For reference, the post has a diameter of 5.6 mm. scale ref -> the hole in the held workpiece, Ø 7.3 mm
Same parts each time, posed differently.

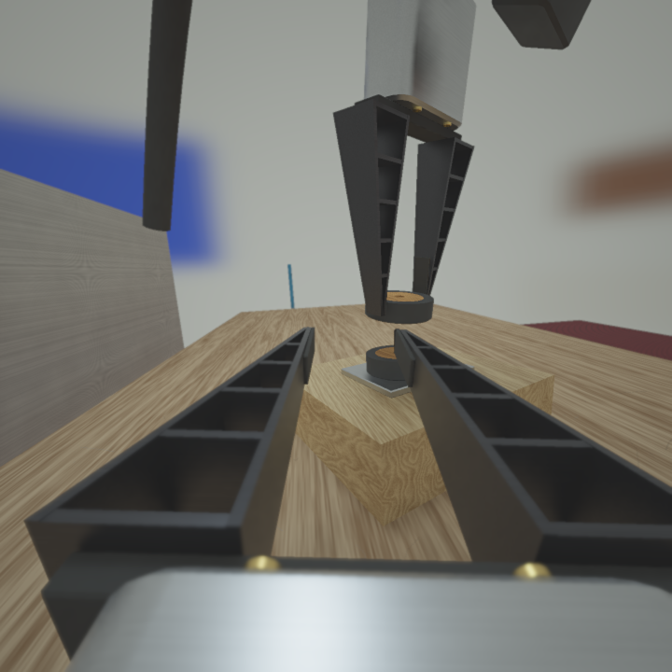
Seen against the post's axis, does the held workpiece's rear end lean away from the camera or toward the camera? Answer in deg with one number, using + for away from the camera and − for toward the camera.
-6.0

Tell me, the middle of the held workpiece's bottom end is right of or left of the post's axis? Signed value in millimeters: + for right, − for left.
0.4

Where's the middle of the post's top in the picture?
x=397, y=328

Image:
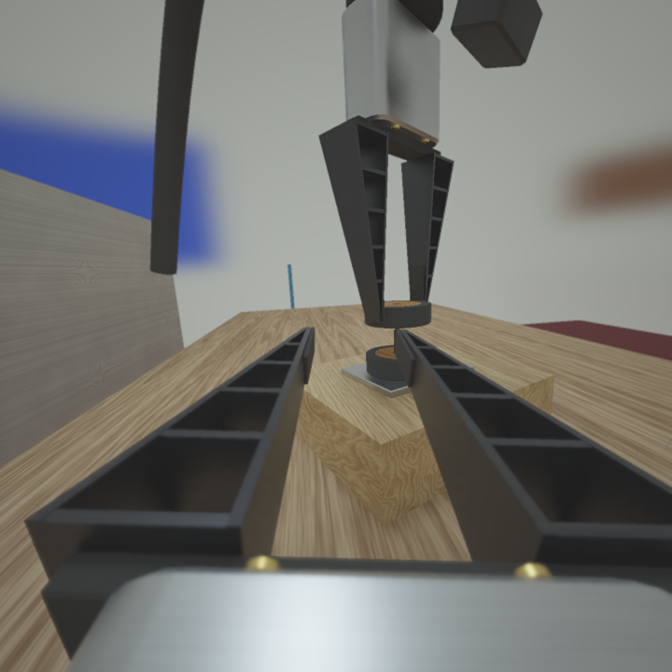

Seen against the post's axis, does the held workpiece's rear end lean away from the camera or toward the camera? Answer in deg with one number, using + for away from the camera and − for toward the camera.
0.0

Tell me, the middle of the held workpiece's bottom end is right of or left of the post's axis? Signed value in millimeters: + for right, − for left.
0.0

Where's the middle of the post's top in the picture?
x=397, y=328

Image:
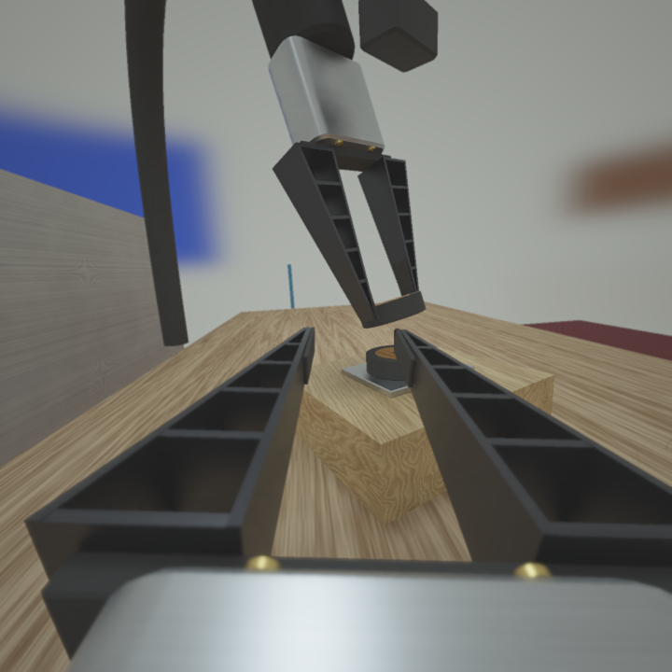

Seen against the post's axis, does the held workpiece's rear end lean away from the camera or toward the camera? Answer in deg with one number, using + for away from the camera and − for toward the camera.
4.0

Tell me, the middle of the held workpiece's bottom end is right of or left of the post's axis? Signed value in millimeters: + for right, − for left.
-2.3

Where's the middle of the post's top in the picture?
x=397, y=328

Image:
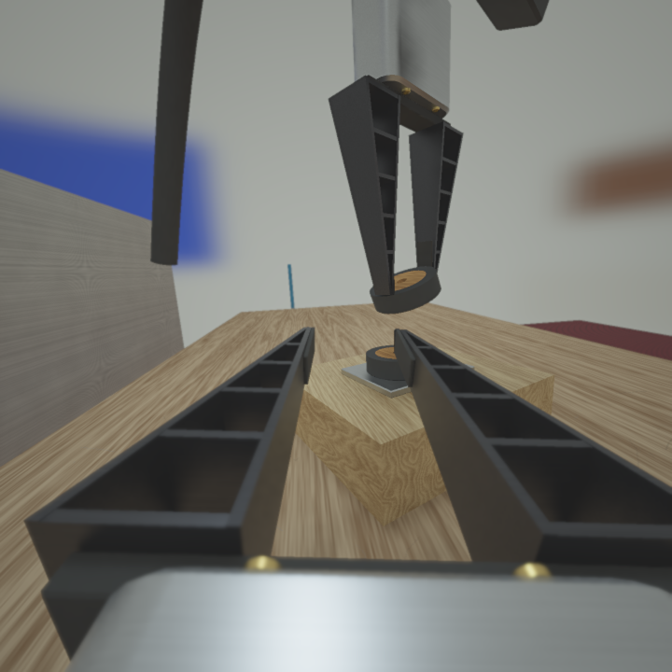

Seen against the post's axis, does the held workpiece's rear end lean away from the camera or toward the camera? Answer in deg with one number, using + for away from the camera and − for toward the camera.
-15.7

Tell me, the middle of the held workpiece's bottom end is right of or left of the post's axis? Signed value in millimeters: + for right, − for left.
7.4

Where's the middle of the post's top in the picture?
x=397, y=328

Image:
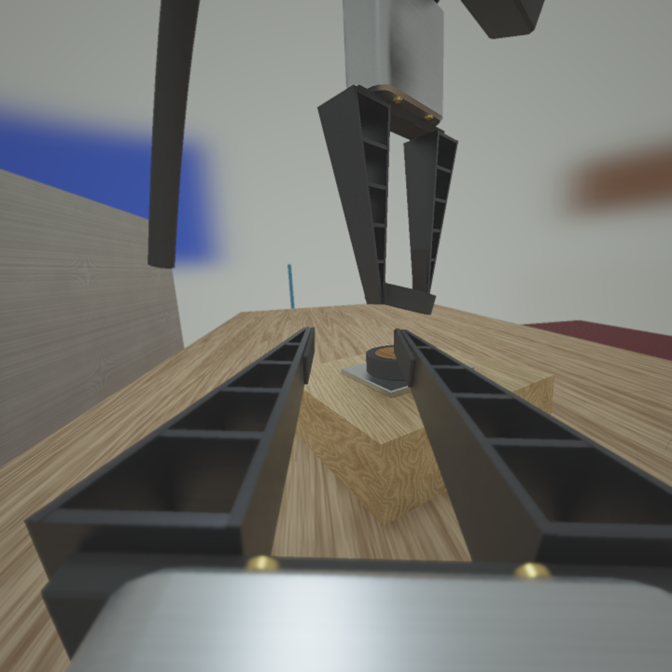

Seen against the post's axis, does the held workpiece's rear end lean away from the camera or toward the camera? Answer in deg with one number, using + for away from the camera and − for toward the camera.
5.9

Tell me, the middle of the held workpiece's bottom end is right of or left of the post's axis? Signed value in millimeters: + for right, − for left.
-0.1

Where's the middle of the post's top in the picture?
x=397, y=328

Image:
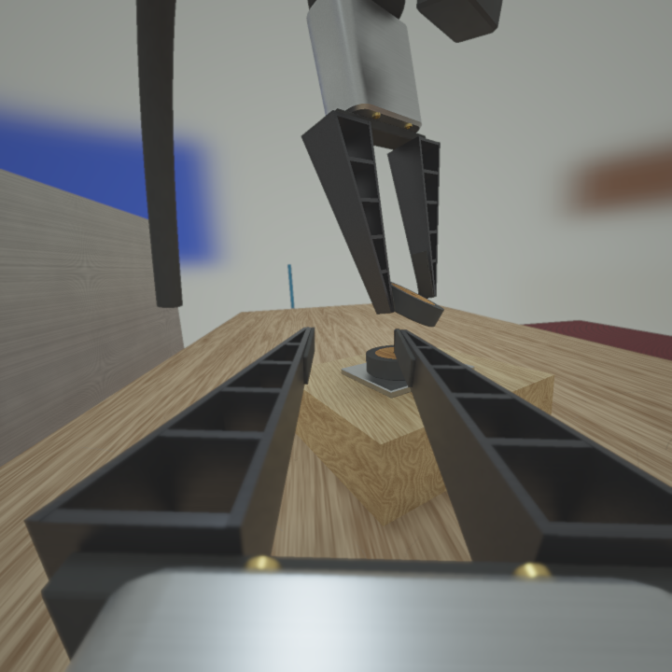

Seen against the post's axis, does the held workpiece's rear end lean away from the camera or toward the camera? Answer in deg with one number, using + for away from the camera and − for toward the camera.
-1.1

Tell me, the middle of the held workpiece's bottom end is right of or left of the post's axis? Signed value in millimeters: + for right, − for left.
4.6

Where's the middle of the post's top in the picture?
x=397, y=328

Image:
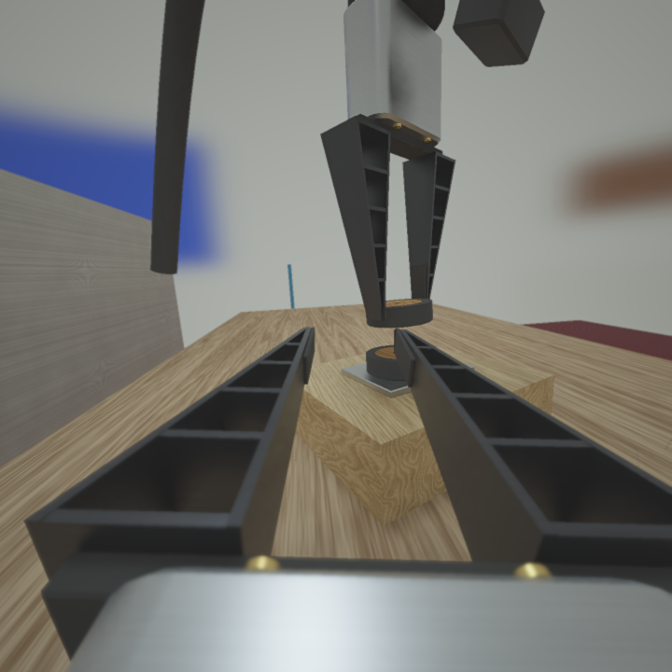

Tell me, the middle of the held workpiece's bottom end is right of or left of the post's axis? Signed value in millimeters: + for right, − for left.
1.4

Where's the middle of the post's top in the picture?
x=397, y=328
